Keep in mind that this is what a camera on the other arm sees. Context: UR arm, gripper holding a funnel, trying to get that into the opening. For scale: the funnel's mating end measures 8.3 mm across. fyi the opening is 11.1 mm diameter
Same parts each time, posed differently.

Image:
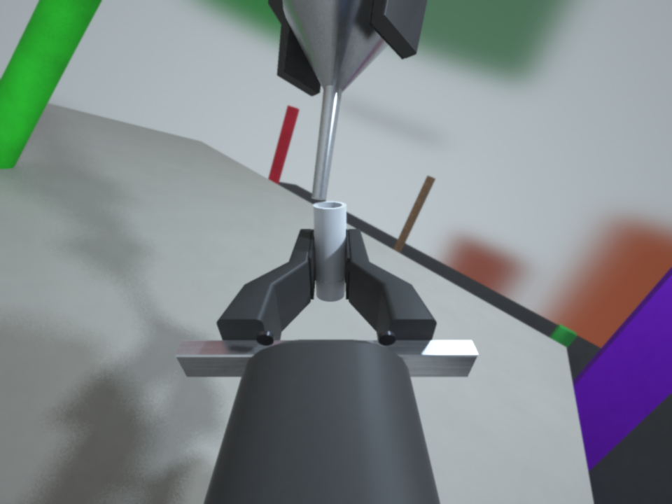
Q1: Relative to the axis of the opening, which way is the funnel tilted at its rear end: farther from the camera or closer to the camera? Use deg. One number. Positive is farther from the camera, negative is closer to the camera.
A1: +20
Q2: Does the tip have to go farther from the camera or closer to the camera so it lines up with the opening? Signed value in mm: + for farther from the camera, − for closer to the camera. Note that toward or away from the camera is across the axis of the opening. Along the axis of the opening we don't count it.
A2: -6
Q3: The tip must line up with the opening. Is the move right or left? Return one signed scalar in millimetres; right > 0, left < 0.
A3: +5
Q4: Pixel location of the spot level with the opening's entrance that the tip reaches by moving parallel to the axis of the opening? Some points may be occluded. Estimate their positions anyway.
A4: (318, 202)
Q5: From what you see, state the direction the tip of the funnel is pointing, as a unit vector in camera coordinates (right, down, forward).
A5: [-0.13, 0.99, 0.05]

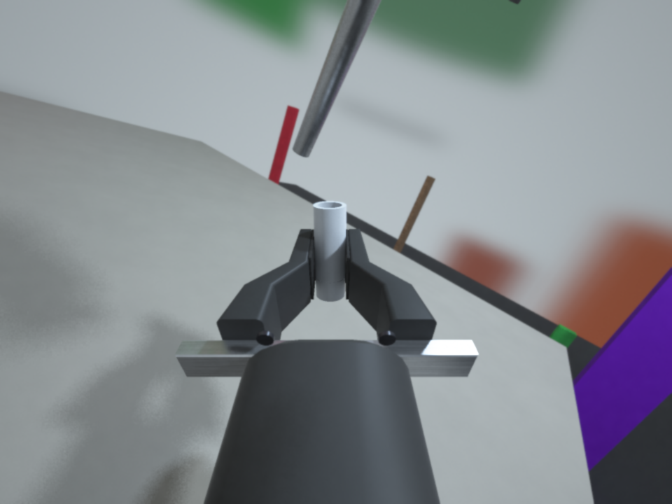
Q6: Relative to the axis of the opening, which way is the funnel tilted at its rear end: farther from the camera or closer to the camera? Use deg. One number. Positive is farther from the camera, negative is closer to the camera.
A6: -20
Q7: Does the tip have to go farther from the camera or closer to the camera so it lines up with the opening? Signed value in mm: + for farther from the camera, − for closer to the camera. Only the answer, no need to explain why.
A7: +11
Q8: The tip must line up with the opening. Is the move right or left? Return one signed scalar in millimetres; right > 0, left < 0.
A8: +11
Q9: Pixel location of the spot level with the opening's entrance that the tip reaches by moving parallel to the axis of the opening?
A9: (303, 212)
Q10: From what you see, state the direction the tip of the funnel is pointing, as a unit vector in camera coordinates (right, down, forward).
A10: [-0.44, 0.67, 0.59]

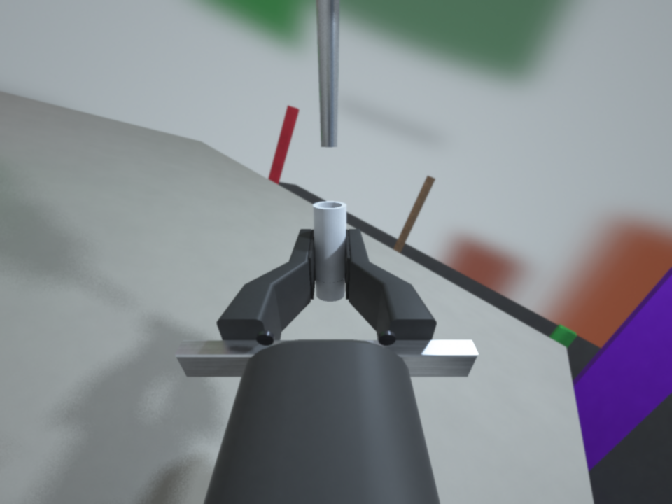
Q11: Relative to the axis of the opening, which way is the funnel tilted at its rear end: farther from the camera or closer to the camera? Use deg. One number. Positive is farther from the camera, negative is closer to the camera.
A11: 0
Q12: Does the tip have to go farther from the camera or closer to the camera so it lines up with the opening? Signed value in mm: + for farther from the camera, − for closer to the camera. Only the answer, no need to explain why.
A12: 0
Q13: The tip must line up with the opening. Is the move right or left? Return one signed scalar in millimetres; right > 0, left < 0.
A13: 0
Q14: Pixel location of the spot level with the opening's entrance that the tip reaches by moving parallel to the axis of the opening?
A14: (329, 204)
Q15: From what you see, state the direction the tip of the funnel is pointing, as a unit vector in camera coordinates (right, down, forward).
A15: [0.00, 0.92, 0.39]

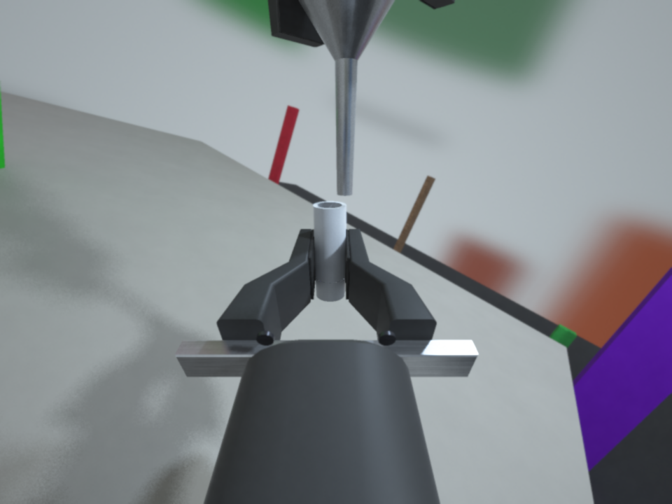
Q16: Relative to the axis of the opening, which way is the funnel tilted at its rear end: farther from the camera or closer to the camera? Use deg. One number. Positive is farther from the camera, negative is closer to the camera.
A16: 0
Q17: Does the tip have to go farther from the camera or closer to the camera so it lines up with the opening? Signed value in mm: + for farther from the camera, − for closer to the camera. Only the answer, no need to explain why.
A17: 0
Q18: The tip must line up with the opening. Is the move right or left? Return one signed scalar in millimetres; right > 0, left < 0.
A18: -6
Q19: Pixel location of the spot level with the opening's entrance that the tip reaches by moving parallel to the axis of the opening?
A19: (344, 205)
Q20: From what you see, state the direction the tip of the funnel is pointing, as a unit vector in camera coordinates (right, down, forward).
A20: [0.00, 0.92, 0.39]

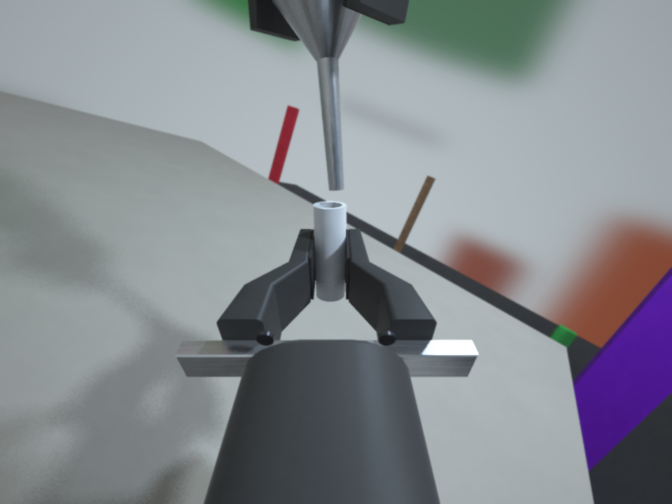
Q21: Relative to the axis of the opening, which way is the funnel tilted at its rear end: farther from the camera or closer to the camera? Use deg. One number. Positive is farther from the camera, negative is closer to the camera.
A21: +4
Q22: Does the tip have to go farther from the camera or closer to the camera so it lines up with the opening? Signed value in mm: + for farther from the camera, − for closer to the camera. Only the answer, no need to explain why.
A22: -2
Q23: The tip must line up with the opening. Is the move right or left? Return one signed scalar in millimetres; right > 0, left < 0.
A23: -3
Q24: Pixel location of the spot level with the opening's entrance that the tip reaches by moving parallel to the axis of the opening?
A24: (336, 203)
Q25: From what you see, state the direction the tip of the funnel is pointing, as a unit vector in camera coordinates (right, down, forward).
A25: [0.07, 0.95, 0.32]

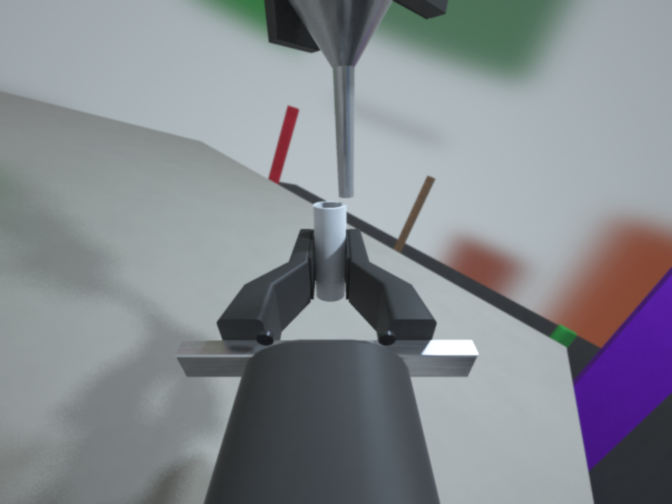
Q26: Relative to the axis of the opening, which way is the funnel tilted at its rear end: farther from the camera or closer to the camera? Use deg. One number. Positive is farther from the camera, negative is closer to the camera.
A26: -1
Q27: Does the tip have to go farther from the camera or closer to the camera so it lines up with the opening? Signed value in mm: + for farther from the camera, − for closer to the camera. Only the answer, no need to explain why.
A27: -3
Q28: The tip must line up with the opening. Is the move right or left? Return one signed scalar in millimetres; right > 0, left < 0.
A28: -7
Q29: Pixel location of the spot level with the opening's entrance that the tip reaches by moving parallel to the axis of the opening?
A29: (346, 203)
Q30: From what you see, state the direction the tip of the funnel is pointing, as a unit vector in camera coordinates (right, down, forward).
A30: [0.04, 0.91, 0.41]

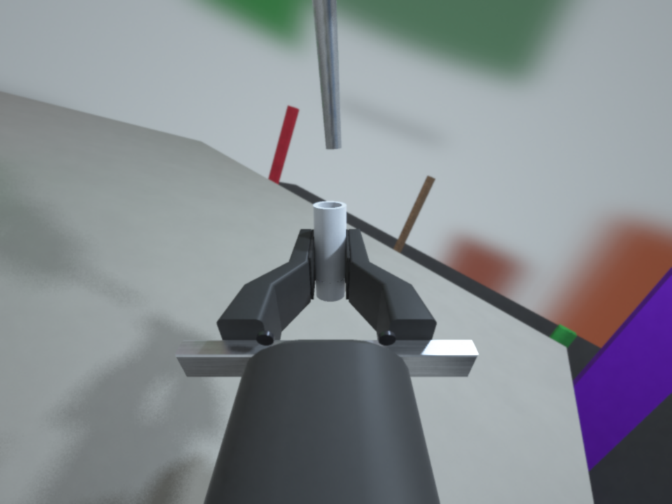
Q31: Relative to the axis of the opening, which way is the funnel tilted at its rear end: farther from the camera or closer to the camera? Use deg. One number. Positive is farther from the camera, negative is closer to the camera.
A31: -4
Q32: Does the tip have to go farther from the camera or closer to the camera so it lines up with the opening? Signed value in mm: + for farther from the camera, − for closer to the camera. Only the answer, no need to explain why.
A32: -4
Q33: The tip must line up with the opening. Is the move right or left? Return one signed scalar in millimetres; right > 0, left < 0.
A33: -2
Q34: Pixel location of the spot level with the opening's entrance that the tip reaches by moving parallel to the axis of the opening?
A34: (333, 202)
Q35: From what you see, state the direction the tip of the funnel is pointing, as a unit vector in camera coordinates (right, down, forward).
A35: [0.06, 0.89, 0.45]

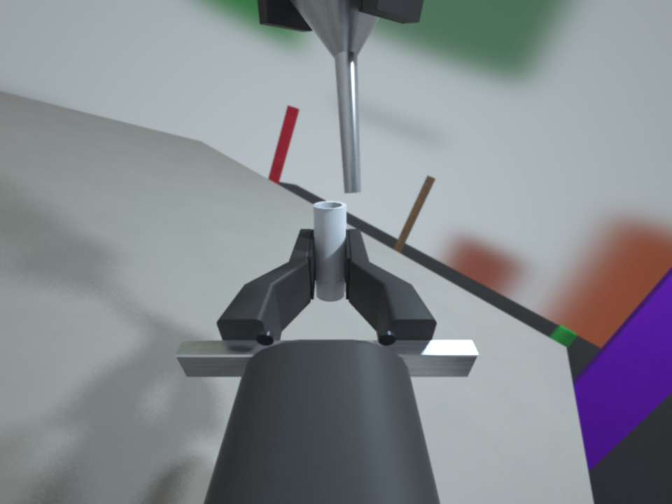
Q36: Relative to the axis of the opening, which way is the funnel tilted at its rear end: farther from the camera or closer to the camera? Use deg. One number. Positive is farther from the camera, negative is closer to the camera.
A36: +12
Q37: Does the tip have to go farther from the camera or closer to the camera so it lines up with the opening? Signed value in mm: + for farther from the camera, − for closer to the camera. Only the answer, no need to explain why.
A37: +9
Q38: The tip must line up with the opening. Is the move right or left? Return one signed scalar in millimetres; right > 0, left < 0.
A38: -10
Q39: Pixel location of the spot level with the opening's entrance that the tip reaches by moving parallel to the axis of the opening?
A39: (352, 210)
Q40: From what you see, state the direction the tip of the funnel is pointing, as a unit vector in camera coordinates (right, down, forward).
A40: [0.06, 0.98, 0.19]
